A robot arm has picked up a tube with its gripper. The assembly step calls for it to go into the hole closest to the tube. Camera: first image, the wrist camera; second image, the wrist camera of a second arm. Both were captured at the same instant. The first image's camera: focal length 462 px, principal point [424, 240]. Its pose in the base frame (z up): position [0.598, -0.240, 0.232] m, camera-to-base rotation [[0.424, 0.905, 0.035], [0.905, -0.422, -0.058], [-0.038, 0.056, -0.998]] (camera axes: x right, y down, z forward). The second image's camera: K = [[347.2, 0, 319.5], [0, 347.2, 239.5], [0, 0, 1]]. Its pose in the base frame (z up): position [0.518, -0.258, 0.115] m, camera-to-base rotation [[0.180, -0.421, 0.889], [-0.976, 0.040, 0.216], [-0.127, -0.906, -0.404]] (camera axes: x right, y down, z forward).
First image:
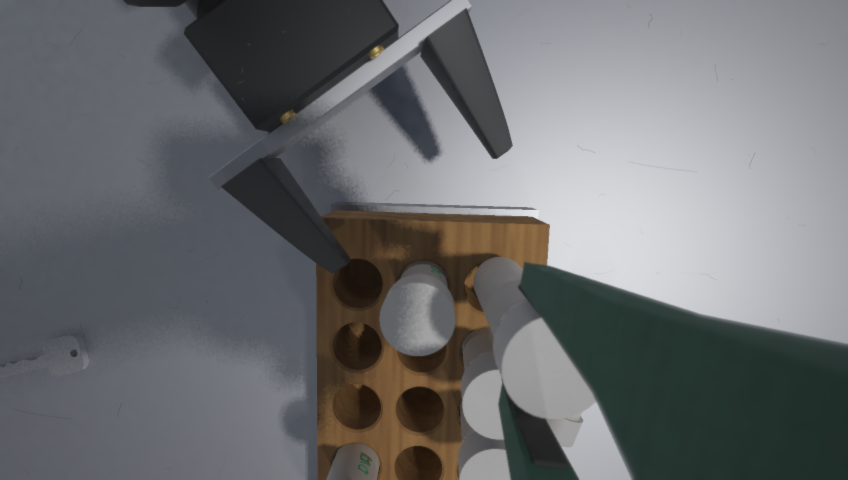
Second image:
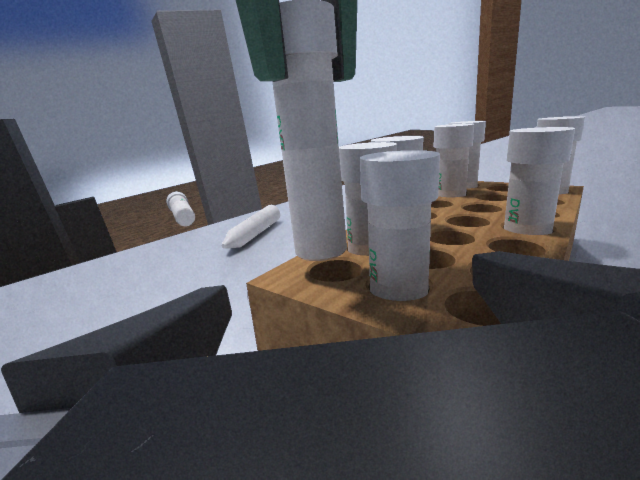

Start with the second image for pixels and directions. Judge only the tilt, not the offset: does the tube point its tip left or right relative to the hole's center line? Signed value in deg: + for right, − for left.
1
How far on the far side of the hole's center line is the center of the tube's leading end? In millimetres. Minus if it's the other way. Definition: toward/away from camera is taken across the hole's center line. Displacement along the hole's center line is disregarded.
-2.4
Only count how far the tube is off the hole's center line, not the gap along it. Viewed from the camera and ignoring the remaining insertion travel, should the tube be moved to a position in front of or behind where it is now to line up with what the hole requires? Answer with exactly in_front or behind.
behind
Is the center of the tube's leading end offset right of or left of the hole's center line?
left
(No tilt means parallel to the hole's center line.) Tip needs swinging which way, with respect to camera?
Away from the camera.
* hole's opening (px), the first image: [489, 288]
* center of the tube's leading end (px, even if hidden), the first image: [498, 281]
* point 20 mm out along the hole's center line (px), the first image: [495, 302]
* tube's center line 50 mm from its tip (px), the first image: [528, 326]
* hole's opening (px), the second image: [335, 268]
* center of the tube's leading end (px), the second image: [321, 252]
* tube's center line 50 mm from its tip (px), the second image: [305, 107]
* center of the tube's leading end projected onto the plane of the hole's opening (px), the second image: [322, 271]
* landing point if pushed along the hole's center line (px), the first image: [496, 276]
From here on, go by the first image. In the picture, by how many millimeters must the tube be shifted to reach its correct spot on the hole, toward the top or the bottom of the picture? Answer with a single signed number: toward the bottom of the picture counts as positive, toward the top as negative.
+4.8 mm
